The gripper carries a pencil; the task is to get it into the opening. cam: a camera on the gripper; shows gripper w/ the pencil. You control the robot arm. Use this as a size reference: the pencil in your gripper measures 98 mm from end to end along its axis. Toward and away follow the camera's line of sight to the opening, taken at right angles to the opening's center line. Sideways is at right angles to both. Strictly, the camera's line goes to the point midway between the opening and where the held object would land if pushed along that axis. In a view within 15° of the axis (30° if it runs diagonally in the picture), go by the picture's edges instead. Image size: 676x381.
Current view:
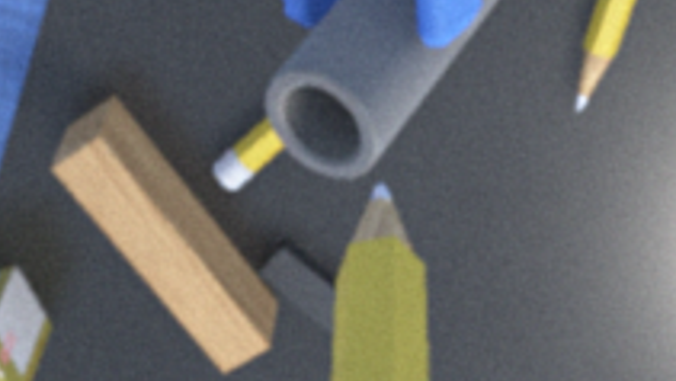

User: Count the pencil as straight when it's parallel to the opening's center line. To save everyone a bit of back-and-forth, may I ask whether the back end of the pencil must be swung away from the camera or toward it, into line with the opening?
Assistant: Away
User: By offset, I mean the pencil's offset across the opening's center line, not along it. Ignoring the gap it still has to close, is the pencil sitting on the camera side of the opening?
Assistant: Yes
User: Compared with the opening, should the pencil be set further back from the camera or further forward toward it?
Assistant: Further back
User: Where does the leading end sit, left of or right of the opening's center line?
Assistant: Right
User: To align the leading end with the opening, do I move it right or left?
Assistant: Left
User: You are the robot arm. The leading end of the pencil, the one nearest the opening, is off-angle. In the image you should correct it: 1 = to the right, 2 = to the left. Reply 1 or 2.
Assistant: 1
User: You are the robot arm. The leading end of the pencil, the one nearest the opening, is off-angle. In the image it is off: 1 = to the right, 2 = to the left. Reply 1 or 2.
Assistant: 2
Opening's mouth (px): (319, 126)
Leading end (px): (380, 187)
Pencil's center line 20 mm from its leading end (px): (380, 275)
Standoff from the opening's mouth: 7 mm
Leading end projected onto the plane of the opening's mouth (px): (408, 151)
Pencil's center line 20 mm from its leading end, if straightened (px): (300, 296)
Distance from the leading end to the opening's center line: 13 mm
